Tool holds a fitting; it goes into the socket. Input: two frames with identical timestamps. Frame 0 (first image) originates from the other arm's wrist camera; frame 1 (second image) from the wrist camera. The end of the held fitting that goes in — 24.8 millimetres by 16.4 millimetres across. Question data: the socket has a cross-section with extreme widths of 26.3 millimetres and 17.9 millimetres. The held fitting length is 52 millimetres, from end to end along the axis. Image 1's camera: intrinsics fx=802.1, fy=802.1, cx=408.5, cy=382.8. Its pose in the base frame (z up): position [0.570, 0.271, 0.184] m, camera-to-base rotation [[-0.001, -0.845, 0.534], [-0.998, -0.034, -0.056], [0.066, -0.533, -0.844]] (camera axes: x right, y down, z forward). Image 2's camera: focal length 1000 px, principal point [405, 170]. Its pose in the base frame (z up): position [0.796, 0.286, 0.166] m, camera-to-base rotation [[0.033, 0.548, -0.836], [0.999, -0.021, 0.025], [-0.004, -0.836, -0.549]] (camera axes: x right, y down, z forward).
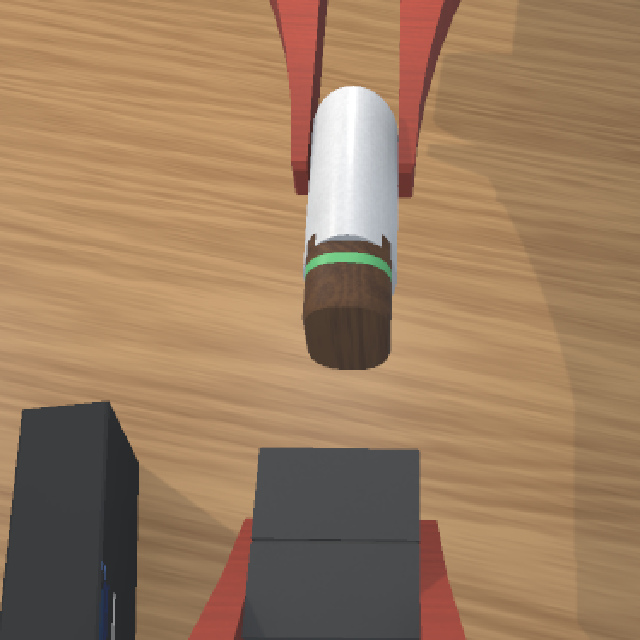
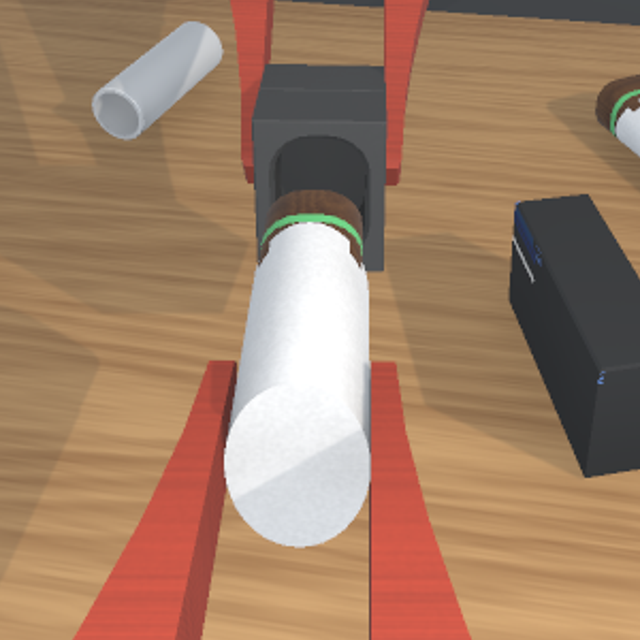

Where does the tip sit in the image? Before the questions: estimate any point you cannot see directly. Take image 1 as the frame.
[347, 340]
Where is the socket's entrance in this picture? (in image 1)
[344, 482]
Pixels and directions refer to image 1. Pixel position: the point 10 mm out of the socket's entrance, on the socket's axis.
[346, 431]
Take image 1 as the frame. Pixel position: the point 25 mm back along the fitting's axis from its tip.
[351, 234]
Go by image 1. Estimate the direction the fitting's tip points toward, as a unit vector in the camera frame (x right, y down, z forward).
[0.00, 0.89, -0.46]
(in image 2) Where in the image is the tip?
[314, 249]
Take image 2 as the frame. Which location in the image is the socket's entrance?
[320, 200]
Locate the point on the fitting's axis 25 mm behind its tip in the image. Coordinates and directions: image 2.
[307, 339]
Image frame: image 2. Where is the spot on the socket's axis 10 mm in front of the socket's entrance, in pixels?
[317, 225]
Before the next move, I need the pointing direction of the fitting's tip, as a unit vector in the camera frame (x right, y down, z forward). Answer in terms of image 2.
[-0.04, -0.47, 0.88]
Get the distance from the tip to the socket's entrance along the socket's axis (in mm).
26.6
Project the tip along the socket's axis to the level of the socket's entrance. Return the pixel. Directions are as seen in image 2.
[321, 177]
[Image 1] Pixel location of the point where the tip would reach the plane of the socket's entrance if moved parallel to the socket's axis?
[341, 473]
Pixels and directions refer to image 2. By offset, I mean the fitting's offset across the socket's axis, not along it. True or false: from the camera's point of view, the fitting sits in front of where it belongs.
True
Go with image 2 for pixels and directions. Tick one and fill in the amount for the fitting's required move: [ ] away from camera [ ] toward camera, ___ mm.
Away from camera, 5.0 mm
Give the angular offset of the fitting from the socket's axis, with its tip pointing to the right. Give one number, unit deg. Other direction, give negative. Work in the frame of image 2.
0
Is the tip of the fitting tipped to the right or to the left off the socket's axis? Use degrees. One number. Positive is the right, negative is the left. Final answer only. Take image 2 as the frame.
0
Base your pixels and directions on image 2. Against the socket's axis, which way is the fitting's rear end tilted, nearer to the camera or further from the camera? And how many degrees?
1° further
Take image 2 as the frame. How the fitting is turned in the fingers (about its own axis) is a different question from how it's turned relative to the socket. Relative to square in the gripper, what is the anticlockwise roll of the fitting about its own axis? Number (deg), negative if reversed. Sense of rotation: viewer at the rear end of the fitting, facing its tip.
0
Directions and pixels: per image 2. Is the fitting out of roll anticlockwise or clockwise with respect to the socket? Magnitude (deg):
0°
